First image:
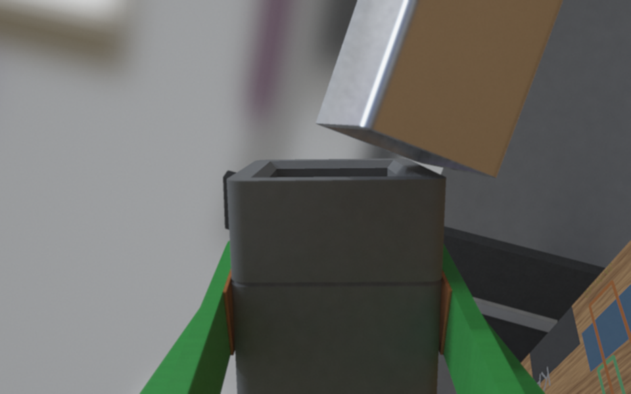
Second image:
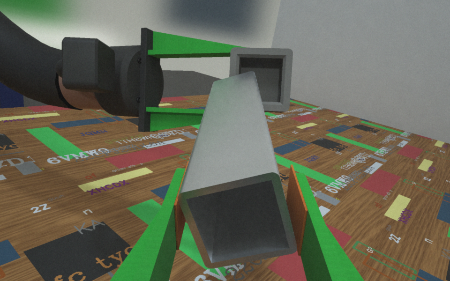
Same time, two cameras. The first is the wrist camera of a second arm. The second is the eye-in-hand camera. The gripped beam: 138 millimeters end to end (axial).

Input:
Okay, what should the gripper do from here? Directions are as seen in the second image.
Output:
Tilt the gripped beam's rear end 5° left and 20° up in the image, pivoting on its tip. Roll it 17° clockwise, as seen from its rear end. Shift the gripped beam 15 mm right and 12 mm up in the image. Then slide it straight in.

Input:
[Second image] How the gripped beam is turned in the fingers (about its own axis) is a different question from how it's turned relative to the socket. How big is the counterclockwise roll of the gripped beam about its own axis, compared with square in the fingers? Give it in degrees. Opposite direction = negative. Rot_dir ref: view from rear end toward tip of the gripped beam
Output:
17
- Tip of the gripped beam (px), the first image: (397,148)
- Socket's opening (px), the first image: (333,167)
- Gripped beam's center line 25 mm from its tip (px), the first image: (439,32)
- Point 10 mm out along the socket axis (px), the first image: (333,126)
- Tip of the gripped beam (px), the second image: (238,96)
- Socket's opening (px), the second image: (259,79)
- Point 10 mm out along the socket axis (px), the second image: (259,77)
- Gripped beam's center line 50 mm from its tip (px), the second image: (238,121)
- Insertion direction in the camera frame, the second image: [0.13, -0.07, 0.99]
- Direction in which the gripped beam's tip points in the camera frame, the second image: [0.04, -0.41, 0.91]
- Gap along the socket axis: 5 mm
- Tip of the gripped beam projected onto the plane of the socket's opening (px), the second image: (239,97)
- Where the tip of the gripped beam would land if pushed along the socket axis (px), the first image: (397,174)
